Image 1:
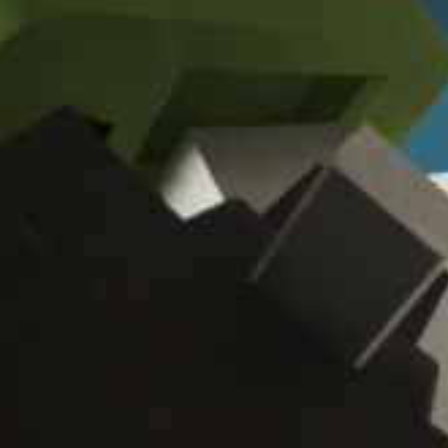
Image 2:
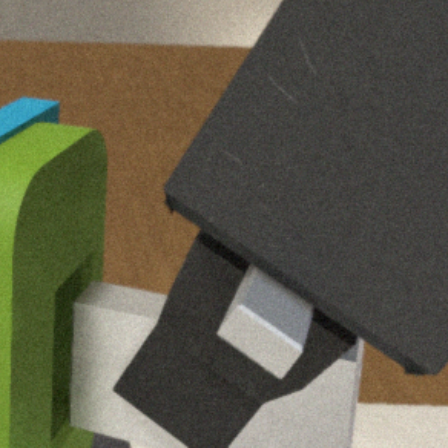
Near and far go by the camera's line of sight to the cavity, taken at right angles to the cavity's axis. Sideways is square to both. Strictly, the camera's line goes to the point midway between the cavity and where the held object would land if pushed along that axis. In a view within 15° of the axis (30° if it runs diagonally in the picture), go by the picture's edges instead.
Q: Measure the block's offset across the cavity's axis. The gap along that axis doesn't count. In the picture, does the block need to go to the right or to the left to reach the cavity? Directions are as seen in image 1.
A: It needs to go to the right.
